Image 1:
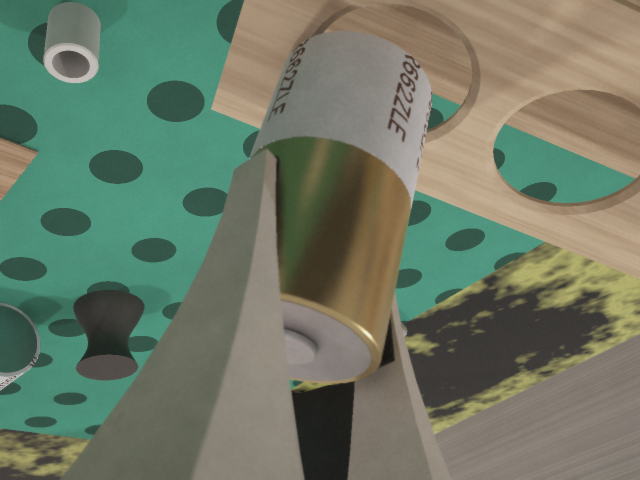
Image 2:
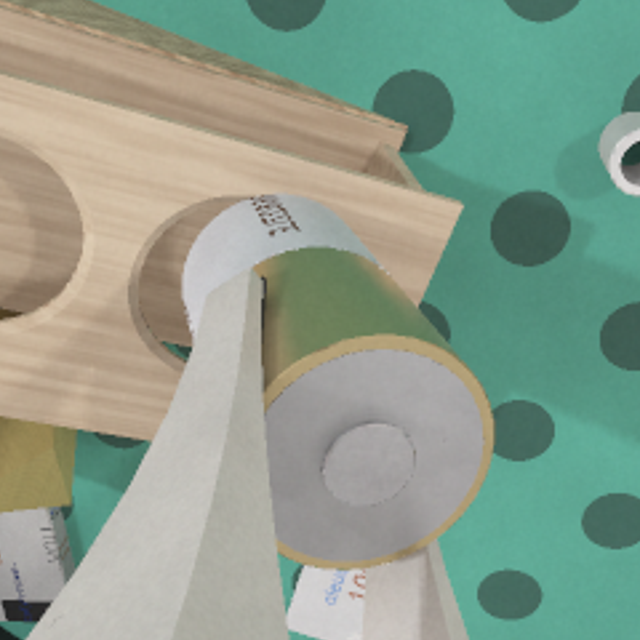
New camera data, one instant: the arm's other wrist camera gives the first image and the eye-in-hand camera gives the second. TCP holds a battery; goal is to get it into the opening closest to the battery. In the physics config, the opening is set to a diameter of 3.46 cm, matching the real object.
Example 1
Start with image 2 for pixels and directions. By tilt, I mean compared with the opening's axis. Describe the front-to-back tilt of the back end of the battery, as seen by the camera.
Leaning toward the camera

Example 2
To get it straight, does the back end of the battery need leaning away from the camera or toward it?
Away from the camera

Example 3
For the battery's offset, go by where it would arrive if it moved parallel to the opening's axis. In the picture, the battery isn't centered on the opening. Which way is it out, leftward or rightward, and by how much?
Rightward, 7 mm

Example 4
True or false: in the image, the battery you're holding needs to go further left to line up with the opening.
True

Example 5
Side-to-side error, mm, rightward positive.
7 mm

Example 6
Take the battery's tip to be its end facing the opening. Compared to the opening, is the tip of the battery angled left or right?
Left.

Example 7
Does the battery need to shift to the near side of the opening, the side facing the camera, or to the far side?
far

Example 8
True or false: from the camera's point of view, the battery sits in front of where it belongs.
True

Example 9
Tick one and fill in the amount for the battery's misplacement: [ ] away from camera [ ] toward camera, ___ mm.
Toward camera, 1 mm
